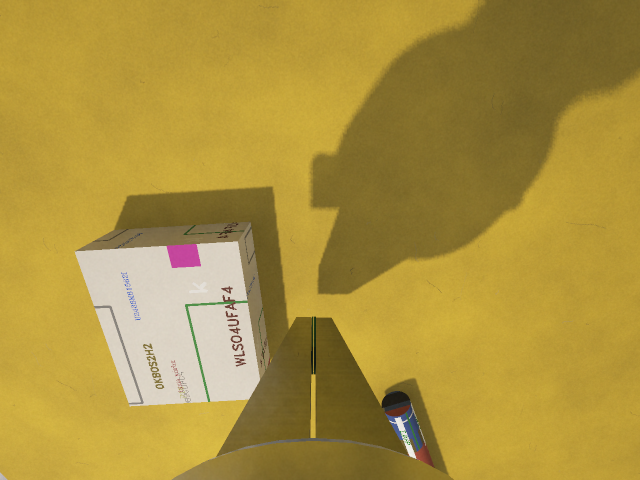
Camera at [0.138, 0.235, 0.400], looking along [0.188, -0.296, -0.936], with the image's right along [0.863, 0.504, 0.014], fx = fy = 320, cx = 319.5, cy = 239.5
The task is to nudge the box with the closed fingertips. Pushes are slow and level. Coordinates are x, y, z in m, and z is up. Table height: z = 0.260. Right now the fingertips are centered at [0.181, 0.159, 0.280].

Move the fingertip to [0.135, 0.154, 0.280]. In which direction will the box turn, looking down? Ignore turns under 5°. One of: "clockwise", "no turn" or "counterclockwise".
counterclockwise
